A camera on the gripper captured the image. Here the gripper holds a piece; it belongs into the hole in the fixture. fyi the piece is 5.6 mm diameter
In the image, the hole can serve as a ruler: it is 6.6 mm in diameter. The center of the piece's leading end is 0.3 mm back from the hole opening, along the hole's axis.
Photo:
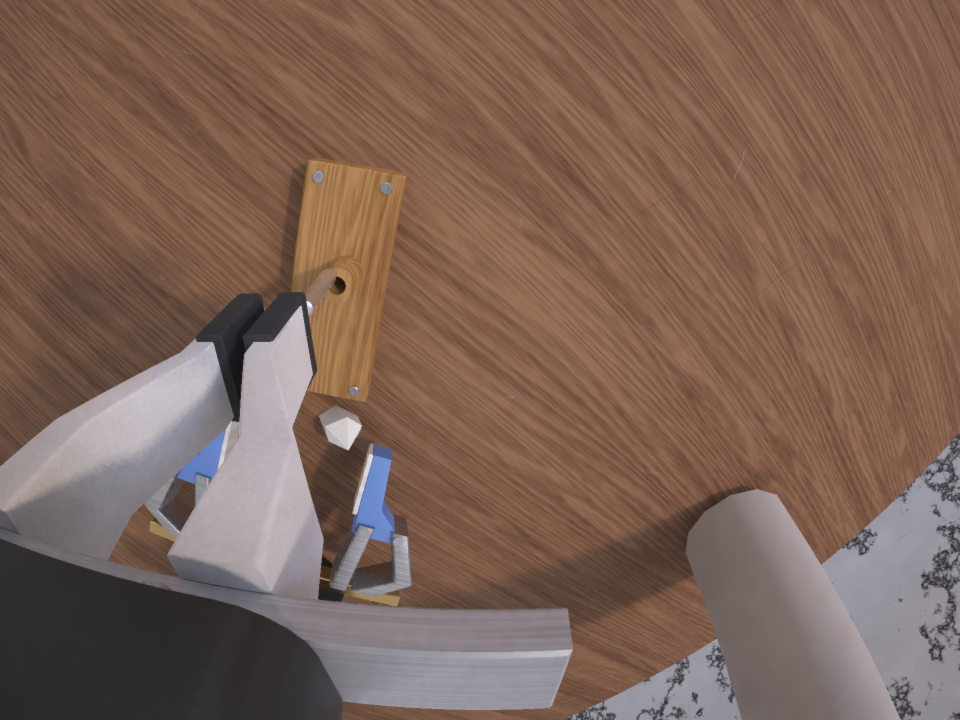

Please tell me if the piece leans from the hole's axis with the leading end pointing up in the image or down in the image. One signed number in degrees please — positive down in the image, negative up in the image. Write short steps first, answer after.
Leading end at (328, 276)
20 mm back along its center line: (311, 299)
If it were straight, that would be at (313, 294)
The difference has a component of 4.4 px down in the image
At about 3.12 px/mm, that's 4.4 / 3.12 = 1.4 mm
Its back end leans asin(1.4 / 20) = 4° that way, so its leading end points up in the image
So: -4
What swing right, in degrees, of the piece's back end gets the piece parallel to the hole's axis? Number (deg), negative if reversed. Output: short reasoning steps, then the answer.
Leading end at (328, 276)
20 mm back along its center line: (311, 299)
If it were straight, that would be at (313, 294)
The difference has a component of 3.3 px left
At about 3.1 px/mm, that's 3.3 / 3.1 = 1.1 mm
Its back end leans asin(1.1 / 20) = 3° that way, so its leading end points right
So: 3
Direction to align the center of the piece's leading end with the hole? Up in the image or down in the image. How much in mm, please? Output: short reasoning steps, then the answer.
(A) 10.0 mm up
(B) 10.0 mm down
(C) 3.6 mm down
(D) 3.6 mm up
Leading end at (328, 276), hole at (336, 285)
Gap along the axis ≈ 0.3 mm
Pushed straight in, it lands at (328, 276)
Its miss has a component of 10.2 px up in the image
Scale that way ≈ 2.8 px/mm
Offset = 10.2 / 2.8 = 3.6 mm
So: C
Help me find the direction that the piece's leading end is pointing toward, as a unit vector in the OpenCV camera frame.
[0.00, -0.50, 0.87]
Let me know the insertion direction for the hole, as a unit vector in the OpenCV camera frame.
[-0.05, -0.44, 0.90]
